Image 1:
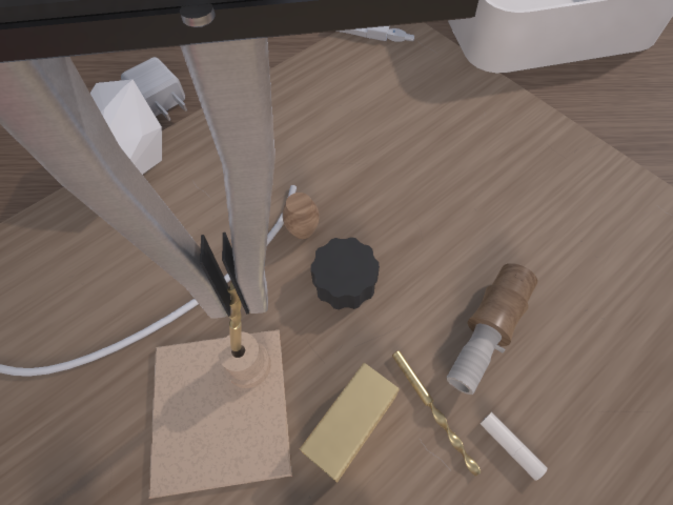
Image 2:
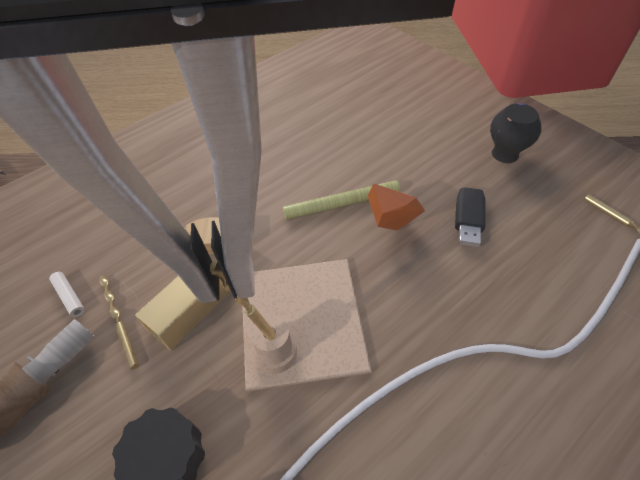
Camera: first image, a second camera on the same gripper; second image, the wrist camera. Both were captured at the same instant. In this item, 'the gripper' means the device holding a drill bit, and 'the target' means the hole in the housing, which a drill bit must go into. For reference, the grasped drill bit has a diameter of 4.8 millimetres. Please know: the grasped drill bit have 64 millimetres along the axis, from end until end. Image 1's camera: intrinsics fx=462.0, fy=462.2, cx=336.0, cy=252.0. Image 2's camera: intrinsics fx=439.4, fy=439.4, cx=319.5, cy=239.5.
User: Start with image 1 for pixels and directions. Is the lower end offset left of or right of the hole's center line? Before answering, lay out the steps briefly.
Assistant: Lower end at (236,346), hole at (238,351)
Gap along the axis ≈ 0.5 mm
Pushed straight in, it lands at (236,346)
Its miss has a component of 2.6 px left
Scale that way ≈ 2.21 px/mm
Offset = 2.6 / 2.21 = 1.2 mm
=> Left
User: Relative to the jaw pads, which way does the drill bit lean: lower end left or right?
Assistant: Left
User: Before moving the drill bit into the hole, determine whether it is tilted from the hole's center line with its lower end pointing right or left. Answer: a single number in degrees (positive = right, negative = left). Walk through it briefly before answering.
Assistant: Lower end at (236,346)
50 mm back along its center line: (234,301)
If it were straight, that would be at (206,304)
The difference has a component of 27.2 px right
At about 2.78 px/mm, that's 27.2 / 2.78 = 9.8 mm
Its upper end leans asin(9.8 / 50) = 11° that way, so its lower end points left
=> -11
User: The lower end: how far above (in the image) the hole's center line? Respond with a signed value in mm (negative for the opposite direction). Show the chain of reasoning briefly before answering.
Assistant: Lower end at (236,346), hole at (238,351)
Gap along the axis ≈ 0.5 mm
Pushed straight in, it lands at (236,346)
Its miss has a component of 4.2 px up in the image
Scale that way ≈ 2.18 px/mm
Offset = 4.2 / 2.18 = 1.9 mm
=> +1.9
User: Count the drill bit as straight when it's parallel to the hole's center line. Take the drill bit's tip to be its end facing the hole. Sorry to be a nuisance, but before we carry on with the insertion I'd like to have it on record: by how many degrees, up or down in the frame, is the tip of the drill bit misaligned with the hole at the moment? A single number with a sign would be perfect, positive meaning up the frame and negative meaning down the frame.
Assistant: -2°
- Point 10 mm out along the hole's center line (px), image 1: (233,344)
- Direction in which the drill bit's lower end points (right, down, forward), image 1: [-0.17, 0.50, 0.85]
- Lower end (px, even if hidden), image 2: (271,335)
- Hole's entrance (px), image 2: (269,332)
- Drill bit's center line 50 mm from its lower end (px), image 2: (229,285)
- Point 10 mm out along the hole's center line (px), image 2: (266,323)
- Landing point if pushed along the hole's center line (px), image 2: (271,336)
